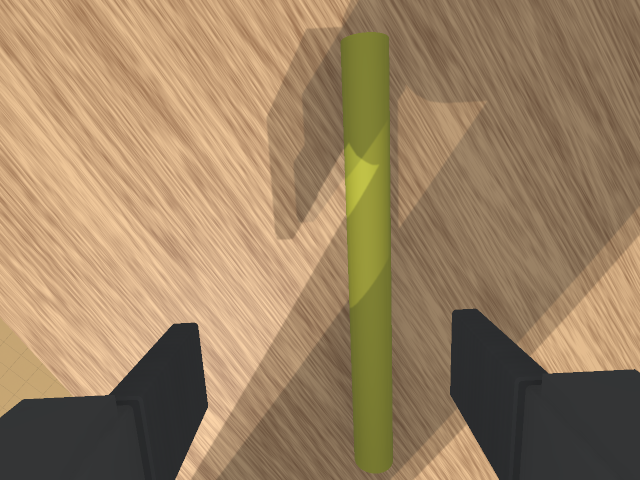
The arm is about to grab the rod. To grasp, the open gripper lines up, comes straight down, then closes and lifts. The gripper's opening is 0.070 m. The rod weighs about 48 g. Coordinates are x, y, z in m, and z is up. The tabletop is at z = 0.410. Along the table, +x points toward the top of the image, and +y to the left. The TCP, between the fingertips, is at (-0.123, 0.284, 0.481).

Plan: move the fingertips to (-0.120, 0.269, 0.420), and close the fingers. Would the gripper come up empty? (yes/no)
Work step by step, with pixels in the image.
Open fingertips: (279, 287) and (436, 279)
Their height above the table: 0.010 m
Way in: clear.
The fingers overlap it by 0.009 m from their tips.
Width at the pads: 0.018 m
Once gripped, the pads press on it about 5° from head-on.
Weight: about 48 g
Center of mass: (369, 273), 0.004 m horizontally from the middle of where it's gripped
The pads can hold that.
Answer: no
